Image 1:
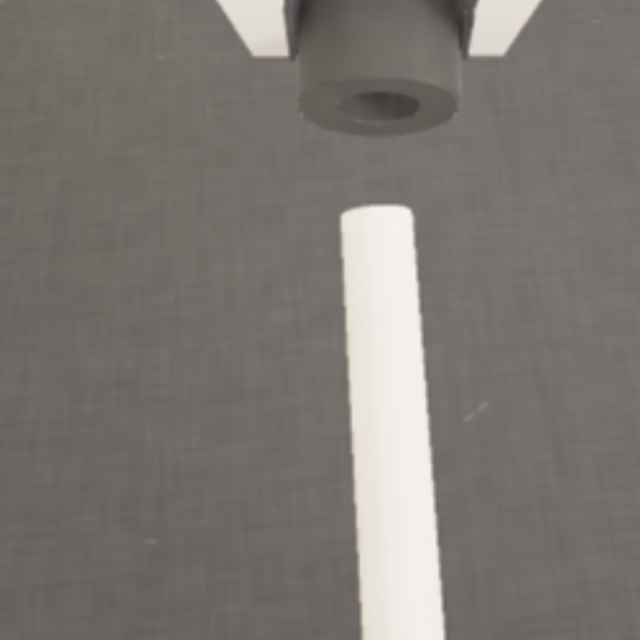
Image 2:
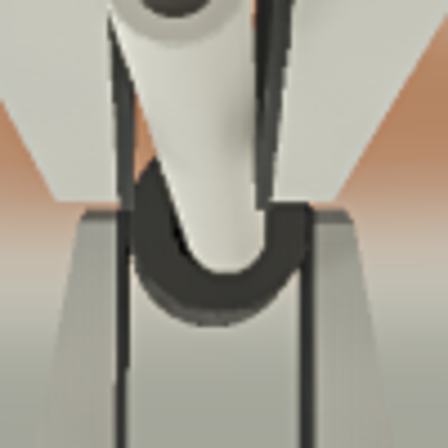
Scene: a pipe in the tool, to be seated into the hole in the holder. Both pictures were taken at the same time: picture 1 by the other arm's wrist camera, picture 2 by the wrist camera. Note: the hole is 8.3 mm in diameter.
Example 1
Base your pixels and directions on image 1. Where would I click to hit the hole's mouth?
[379, 108]

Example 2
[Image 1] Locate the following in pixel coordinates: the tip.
[376, 215]

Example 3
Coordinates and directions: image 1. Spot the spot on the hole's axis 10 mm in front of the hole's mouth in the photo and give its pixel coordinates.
[380, 205]

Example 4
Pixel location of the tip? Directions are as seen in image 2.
[226, 233]

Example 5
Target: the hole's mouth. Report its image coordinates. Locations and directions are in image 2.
[218, 221]

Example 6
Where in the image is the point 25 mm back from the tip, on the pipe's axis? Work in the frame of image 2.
[216, 181]

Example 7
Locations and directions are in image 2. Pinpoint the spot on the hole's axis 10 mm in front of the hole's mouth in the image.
[220, 209]

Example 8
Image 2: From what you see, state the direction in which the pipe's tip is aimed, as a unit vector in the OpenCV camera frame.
[0.00, 0.18, 0.98]

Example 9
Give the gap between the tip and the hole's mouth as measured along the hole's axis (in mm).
12

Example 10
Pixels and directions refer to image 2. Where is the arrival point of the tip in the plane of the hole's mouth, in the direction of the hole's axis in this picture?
[222, 245]

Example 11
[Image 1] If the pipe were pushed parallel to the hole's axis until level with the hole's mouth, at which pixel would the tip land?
[375, 100]

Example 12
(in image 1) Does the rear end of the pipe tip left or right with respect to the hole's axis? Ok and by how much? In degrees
3° right

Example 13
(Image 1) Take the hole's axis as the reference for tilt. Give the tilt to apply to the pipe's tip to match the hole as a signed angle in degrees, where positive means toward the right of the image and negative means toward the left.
+3°

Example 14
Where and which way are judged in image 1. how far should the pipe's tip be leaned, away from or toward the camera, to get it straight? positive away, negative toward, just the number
+3°

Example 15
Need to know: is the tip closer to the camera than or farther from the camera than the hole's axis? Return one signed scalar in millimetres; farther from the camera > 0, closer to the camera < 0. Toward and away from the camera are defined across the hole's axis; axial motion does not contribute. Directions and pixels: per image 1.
-2

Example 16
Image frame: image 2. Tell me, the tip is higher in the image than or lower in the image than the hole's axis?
Lower
